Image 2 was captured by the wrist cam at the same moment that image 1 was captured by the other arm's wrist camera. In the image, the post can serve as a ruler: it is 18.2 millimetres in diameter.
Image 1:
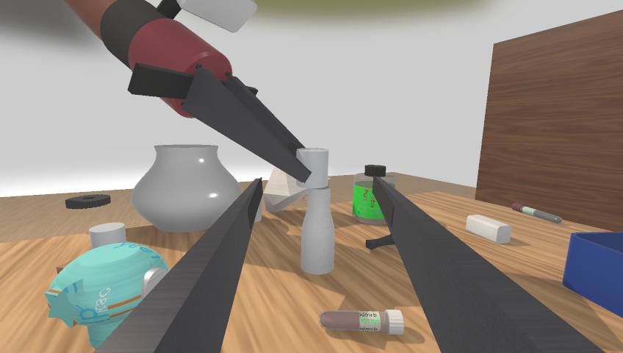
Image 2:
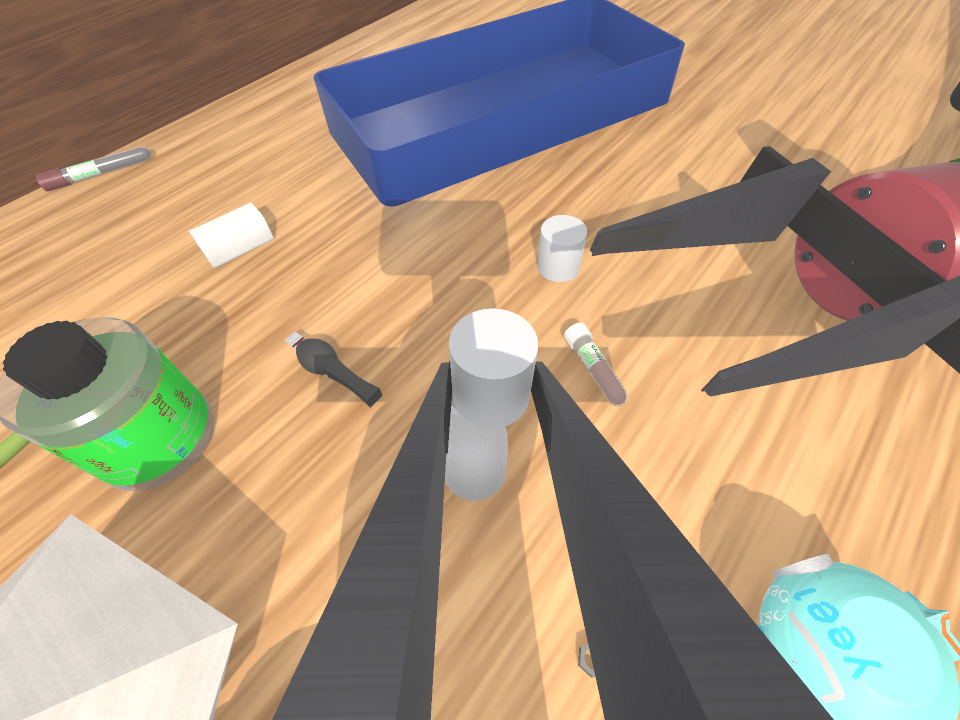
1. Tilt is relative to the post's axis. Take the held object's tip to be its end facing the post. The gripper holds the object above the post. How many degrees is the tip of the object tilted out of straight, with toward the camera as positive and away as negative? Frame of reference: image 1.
-2.3°
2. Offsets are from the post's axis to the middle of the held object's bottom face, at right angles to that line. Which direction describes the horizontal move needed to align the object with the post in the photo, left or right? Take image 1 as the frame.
Right
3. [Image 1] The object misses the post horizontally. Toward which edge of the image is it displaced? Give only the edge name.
left
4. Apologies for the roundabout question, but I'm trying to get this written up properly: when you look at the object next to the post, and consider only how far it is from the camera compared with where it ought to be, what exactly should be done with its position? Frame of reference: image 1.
Move it farther from the camera
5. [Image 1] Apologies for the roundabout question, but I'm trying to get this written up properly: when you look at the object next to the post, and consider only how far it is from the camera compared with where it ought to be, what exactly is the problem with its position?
It's too close to the camera
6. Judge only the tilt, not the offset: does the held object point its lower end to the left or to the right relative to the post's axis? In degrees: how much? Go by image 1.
0.3° left
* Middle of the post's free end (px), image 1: (319, 186)
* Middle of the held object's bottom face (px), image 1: (311, 184)
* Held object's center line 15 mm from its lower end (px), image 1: (312, 165)
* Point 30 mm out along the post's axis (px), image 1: (320, 148)
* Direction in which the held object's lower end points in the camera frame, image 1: [-0.03, 0.98, 0.20]
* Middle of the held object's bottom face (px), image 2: (491, 394)
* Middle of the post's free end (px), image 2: (467, 390)
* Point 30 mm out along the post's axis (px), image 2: (462, 334)
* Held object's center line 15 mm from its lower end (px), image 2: (492, 367)
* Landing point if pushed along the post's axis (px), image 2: (491, 398)
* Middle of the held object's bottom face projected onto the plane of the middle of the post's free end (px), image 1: (311, 188)
